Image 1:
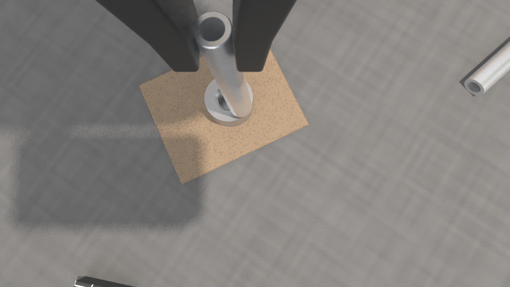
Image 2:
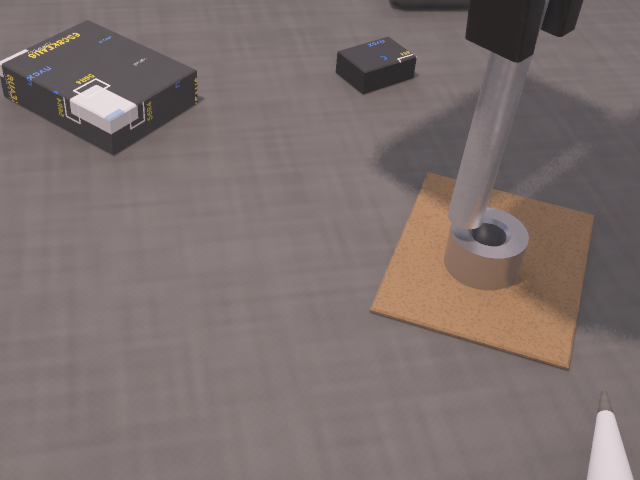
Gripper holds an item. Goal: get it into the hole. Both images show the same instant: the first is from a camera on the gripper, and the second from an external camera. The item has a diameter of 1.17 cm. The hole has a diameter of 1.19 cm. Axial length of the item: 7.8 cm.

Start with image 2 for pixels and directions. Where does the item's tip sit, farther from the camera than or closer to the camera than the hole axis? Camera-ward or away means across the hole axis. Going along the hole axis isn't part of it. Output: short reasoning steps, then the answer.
Image 2: tip at (465,217), hole at (489,231)
Image 1: tip at (240,106), hole at (228,97)
Let g be the gap along the axis, d the offset away from image 2's camera, and s the offset to the right in image 2
s ≈ -8.8 mm
In image 2 it looks 2.5 mm out along the axis: 0.78 g + 0.63 d + 0.01 s = 2.5
In image 1 it looks 4.5 mm across the axis (right is positive): -0.99 d - 0.15 s = 4.5
Solving: g = 5.9 mm, d = -3.2 mm
Answer: closer
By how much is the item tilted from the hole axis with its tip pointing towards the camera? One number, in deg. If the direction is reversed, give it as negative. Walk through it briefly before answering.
Tip at (465,217)
50 mm back along its center line: (502,84)
If it were straight, that would be at (496,85)
The difference has a component of 2.4 px farther from the camera
At about 1.78 px/mm, that's 2.4 / 1.78 = 1.3 mm
Its top leans asin(1.3 / 50) = 1° that way, so its tip points closer to the camera
Answer: 1
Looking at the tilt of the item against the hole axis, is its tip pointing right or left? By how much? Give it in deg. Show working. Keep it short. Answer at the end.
Tip at (465,217)
50 mm back along its center line: (502,84)
If it were straight, that would be at (496,85)
The difference has a component of 6.1 px right
At about 3.51 px/mm, that's 6.1 / 3.51 = 1.7 mm
Its top leans asin(1.7 / 50) = 2° that way, so its tip points left
Answer: left, 2 degrees
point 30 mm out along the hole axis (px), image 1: (221,78)
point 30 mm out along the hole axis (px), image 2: (508,158)
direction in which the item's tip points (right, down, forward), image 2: [-0.11, 0.75, 0.65]
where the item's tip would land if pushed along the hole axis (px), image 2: (461,231)
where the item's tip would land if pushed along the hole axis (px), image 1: (241,109)
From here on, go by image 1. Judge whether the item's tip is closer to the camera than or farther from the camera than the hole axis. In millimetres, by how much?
closer, 8.0 mm
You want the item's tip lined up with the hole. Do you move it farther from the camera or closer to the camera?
farther
